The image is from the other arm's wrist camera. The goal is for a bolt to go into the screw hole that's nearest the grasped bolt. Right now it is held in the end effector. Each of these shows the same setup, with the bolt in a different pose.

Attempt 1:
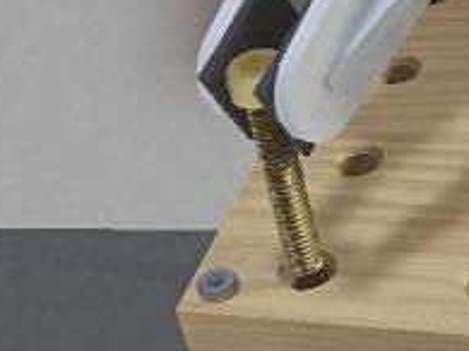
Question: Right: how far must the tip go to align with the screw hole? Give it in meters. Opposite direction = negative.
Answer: 0.000

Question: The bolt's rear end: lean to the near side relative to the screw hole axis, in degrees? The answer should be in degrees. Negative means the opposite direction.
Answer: 0

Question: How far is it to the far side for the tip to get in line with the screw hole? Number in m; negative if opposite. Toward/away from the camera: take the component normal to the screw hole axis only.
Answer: 0.000

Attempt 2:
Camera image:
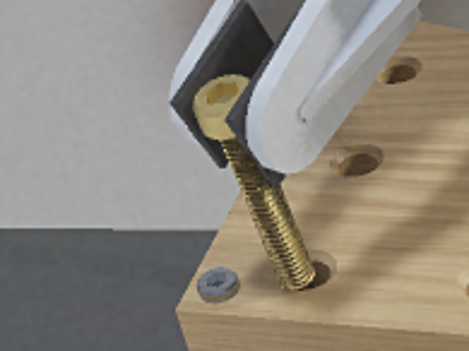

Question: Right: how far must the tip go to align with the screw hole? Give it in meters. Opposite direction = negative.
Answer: 0.002

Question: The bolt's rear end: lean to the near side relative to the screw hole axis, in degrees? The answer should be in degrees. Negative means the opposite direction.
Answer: 3

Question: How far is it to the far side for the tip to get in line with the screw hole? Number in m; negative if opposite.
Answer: 0.002

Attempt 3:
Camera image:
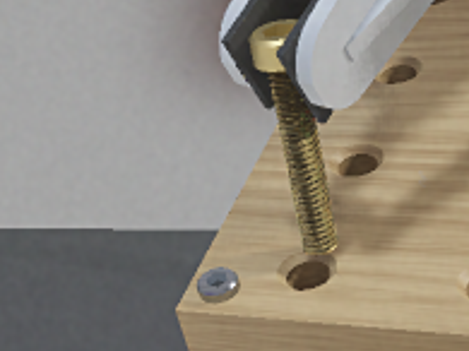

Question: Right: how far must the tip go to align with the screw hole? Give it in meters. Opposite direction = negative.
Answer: -0.003

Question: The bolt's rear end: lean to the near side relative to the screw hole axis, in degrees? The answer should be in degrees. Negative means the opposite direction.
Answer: -8

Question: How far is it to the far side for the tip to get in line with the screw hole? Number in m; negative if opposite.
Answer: -0.003

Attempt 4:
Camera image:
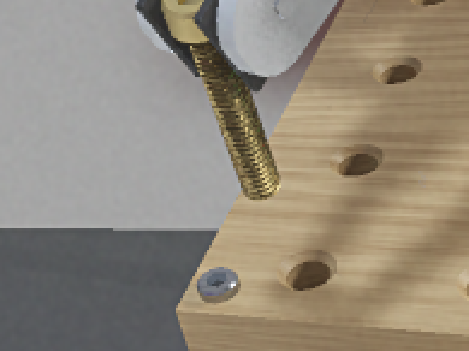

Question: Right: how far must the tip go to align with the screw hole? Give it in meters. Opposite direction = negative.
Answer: 0.004

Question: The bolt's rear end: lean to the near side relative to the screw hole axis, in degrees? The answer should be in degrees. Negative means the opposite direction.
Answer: 10

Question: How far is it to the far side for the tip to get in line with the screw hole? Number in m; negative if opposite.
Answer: 0.003
